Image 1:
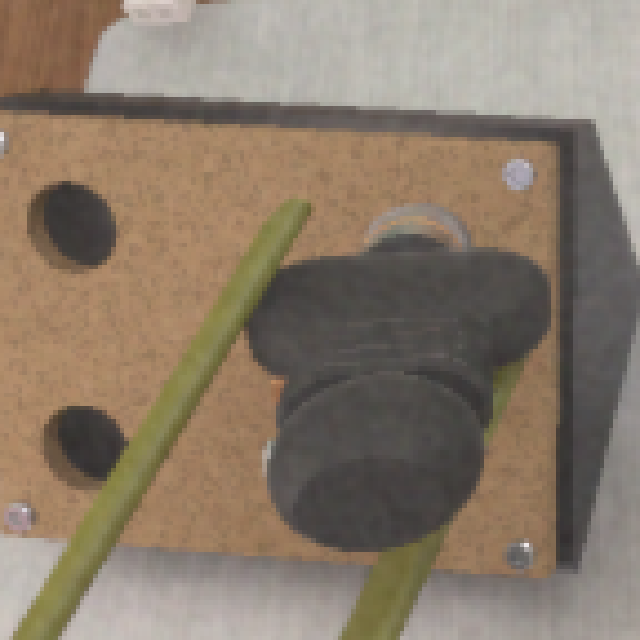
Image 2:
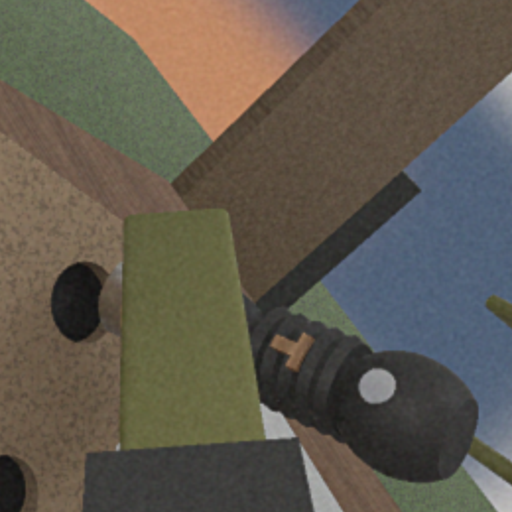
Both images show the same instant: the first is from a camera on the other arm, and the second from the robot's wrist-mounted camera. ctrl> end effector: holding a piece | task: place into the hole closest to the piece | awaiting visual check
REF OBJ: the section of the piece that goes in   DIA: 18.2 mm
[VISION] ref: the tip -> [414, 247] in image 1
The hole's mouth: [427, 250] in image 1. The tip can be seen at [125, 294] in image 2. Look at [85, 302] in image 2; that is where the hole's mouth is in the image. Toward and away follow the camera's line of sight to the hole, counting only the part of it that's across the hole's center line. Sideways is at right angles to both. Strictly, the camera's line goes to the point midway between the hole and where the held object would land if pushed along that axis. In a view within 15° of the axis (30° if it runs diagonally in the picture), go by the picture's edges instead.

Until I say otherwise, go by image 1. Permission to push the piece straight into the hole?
No. Swing the piece's back end 19.7° up in the image and 11.1° farther from the camera, pivoting on its tip. Shift the piece 2 mm down in the image and 4 mm farther from the camera. Then guide it straight in.
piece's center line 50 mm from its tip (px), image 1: [391, 388]
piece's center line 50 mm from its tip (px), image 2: [317, 377]
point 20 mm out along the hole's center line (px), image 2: [140, 303]
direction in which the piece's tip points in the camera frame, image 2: [-0.78, -0.31, 0.55]
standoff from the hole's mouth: 10 mm
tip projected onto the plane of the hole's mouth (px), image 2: [97, 293]
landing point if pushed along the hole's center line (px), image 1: [437, 234]
